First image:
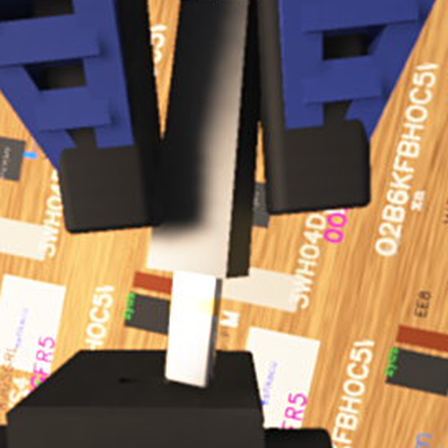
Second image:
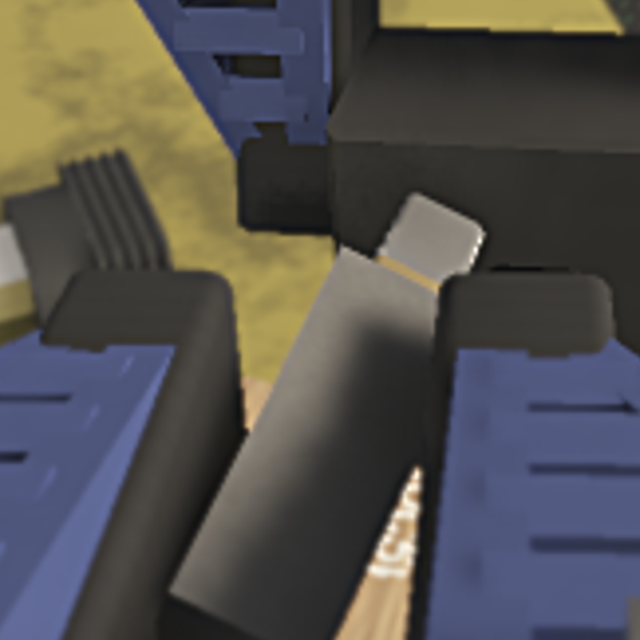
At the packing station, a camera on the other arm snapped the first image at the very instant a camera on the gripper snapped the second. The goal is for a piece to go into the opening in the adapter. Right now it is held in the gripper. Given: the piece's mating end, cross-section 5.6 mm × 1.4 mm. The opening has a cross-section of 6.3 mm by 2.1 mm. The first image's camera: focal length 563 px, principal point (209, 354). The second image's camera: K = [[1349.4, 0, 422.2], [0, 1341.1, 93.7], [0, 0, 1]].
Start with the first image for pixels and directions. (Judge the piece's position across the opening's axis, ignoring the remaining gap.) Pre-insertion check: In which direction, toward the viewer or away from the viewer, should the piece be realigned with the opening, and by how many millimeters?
Away from the viewer, 6.0 mm
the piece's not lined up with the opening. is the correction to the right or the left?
to the left
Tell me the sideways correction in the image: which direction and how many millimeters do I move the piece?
Left, 4.9 mm
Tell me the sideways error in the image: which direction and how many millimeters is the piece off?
Right, 4.9 mm
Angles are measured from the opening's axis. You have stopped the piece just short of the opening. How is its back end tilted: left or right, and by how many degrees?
Right, 5.8°
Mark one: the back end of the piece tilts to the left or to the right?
right
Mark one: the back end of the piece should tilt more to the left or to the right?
left
